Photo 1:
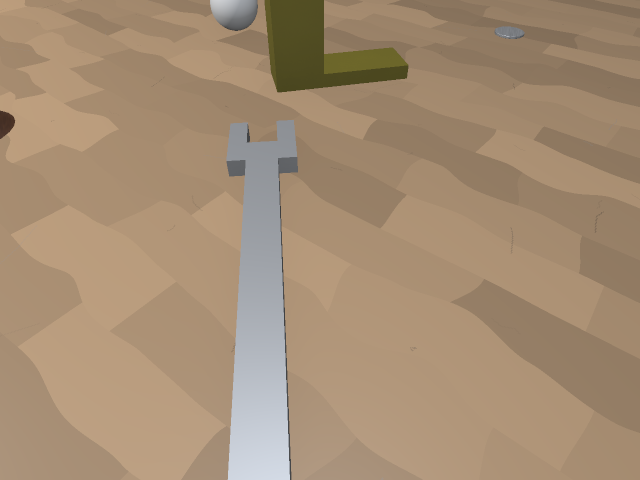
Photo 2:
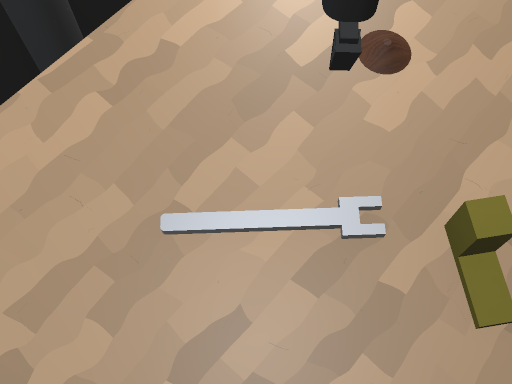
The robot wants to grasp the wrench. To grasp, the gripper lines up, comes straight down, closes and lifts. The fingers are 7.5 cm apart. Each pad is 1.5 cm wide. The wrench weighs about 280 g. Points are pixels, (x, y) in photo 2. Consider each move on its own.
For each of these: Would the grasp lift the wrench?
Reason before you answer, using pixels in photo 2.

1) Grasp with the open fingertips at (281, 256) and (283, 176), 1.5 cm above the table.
Way in: clear.
Between the pads: nothing. They close 0.5 cm short of it.
Answer: No.

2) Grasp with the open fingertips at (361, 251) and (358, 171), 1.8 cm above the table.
Way in: clear.
Between the pads: nothing. They close 0.8 cm short of it.
Answer: No.
